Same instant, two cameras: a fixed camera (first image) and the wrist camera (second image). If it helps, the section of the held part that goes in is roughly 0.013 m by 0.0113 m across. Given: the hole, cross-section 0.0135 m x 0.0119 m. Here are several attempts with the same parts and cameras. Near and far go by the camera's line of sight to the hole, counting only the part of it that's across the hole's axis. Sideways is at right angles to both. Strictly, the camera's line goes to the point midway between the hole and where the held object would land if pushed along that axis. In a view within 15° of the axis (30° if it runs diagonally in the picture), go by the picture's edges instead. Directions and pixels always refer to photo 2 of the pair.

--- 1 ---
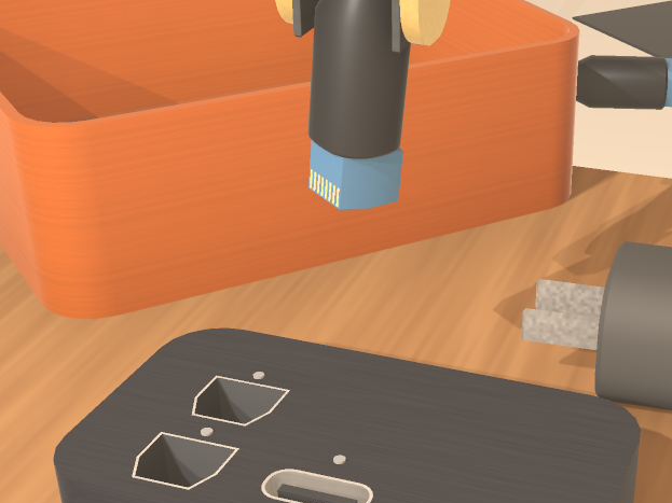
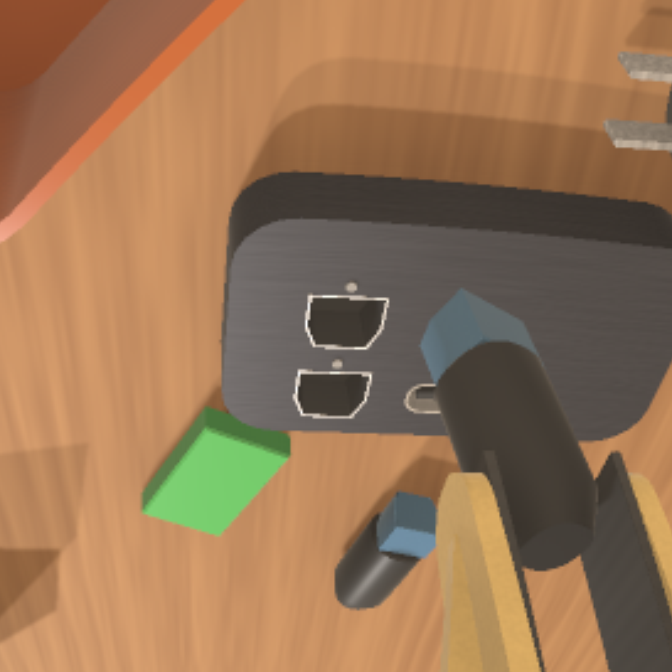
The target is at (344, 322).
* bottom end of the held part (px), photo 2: (466, 329)
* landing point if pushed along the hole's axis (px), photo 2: (431, 208)

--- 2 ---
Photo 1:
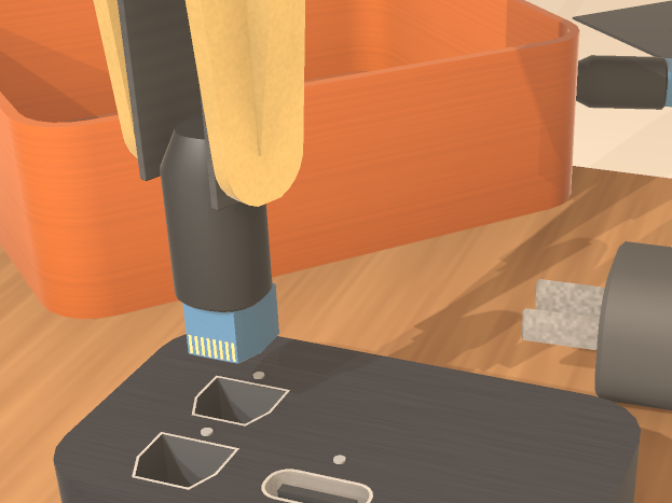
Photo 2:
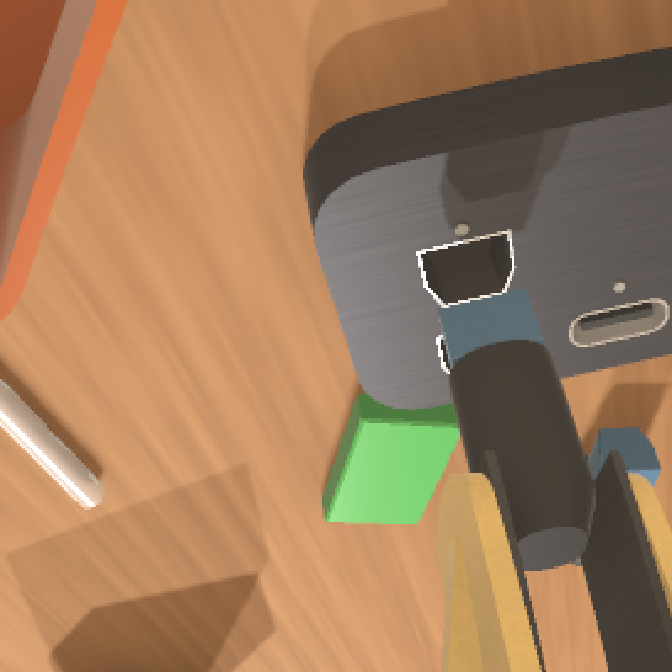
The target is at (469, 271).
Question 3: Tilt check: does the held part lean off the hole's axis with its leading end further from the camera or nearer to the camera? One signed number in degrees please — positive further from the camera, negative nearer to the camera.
0
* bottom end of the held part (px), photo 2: (485, 324)
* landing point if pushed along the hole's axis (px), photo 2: (468, 271)

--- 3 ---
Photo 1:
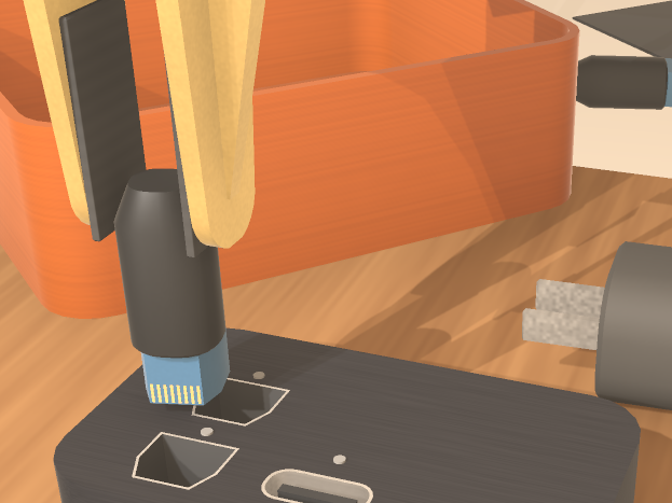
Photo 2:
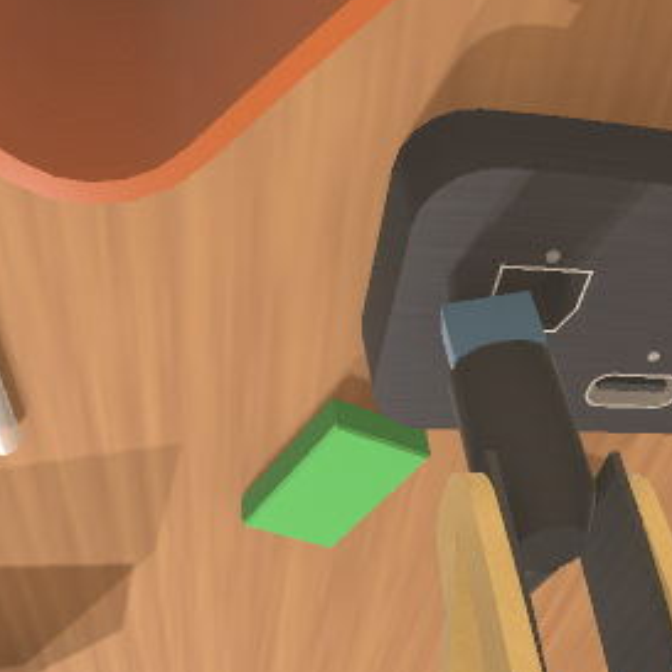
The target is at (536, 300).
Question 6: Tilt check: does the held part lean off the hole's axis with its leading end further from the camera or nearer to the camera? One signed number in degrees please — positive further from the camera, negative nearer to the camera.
0
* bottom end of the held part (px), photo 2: (485, 324)
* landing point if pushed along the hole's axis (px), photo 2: (481, 311)

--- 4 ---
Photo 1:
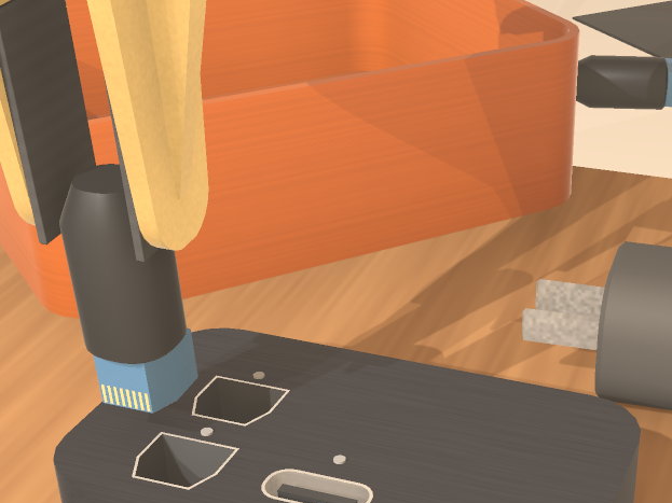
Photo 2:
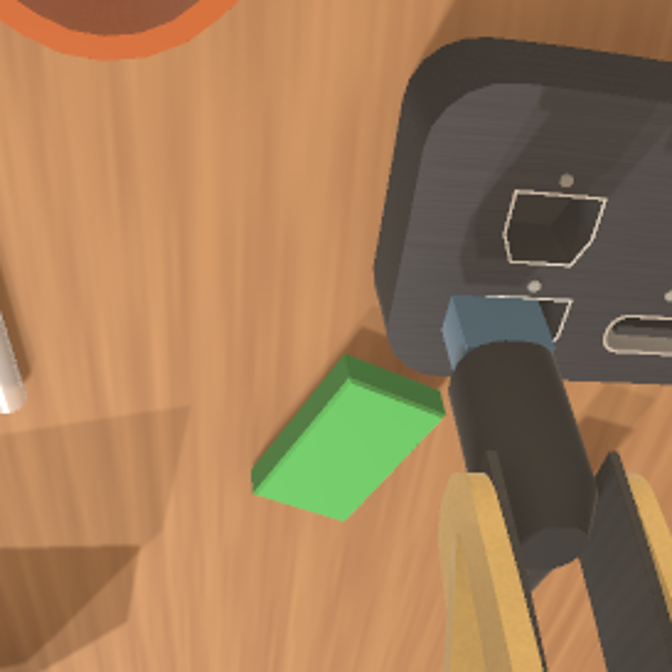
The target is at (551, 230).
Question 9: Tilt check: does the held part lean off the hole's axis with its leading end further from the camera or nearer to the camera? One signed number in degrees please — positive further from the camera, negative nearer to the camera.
-3
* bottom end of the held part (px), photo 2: (485, 324)
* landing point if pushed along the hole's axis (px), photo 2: (473, 291)

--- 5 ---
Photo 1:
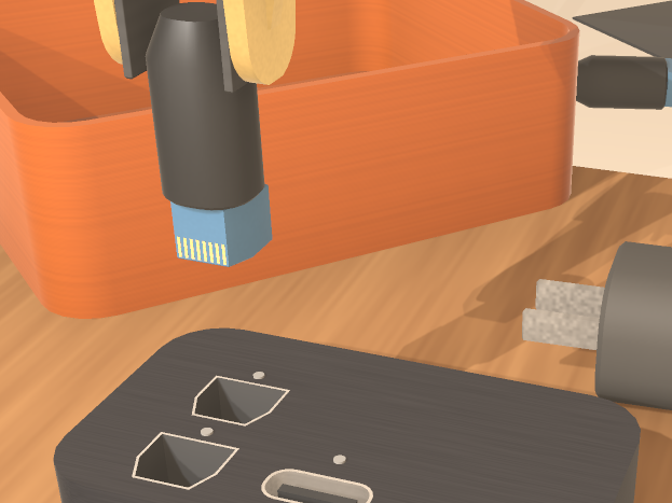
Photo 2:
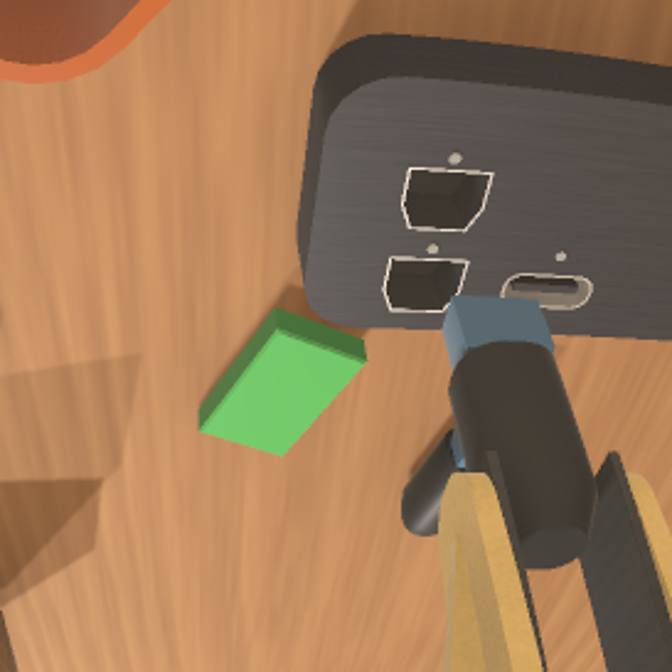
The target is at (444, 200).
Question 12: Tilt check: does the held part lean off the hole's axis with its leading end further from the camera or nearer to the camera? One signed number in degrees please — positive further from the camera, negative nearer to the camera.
0
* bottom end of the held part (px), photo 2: (485, 324)
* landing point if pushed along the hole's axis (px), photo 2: (444, 200)

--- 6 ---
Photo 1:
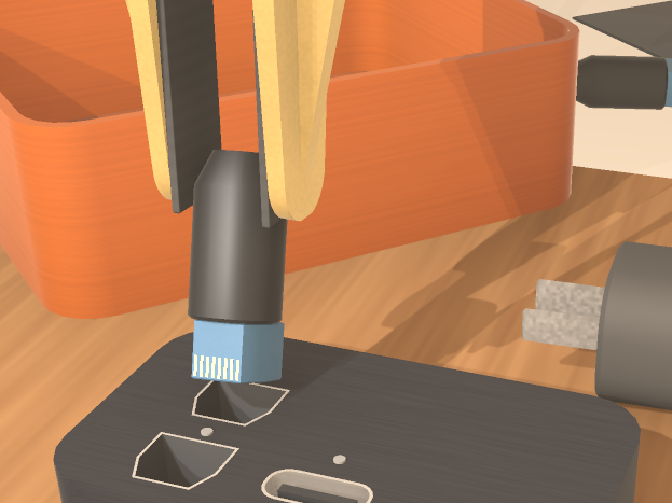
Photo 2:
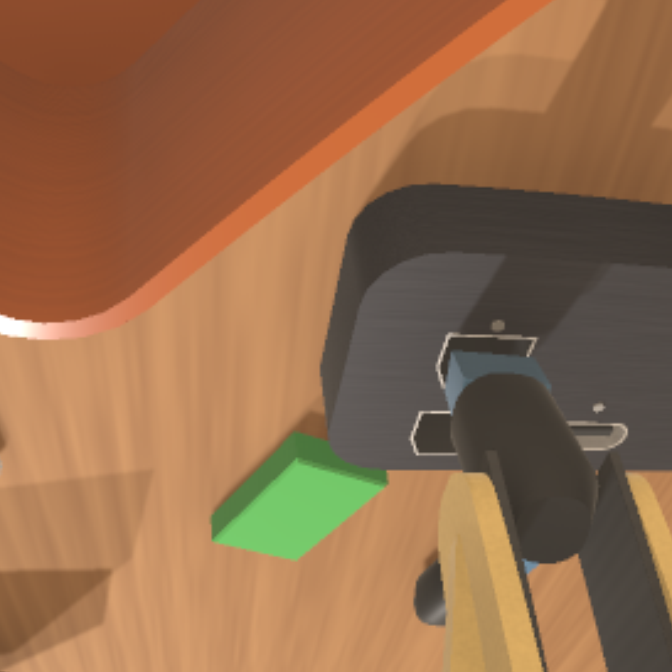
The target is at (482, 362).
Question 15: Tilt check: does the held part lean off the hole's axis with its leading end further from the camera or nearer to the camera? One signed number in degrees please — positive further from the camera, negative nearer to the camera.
26
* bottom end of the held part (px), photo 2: (486, 387)
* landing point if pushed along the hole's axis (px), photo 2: (480, 363)
